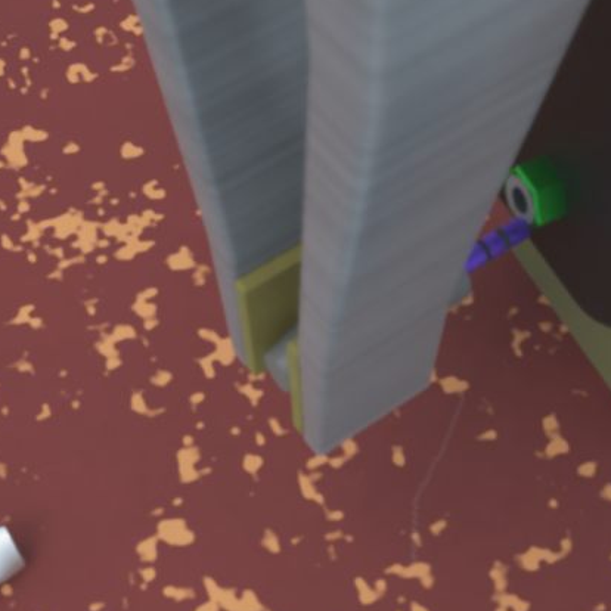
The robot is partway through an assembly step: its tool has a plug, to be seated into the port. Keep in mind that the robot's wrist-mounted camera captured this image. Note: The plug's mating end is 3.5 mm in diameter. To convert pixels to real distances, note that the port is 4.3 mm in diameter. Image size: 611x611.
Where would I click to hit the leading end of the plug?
[524, 226]
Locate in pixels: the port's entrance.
[519, 200]
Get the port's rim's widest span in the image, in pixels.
29 px
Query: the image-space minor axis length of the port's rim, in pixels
13 px
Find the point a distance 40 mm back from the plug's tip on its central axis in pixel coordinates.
[302, 358]
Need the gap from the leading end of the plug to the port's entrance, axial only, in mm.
0.3 mm
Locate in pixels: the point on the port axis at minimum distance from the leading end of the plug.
[518, 200]
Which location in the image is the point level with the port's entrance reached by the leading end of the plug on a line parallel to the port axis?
[526, 225]
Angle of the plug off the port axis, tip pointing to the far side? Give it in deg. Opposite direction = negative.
5
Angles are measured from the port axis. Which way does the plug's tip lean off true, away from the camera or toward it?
Away
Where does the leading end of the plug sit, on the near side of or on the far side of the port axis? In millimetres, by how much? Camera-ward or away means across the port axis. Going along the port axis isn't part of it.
Far side, 0.9 mm
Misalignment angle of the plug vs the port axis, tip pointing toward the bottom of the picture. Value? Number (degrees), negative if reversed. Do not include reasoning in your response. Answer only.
-7
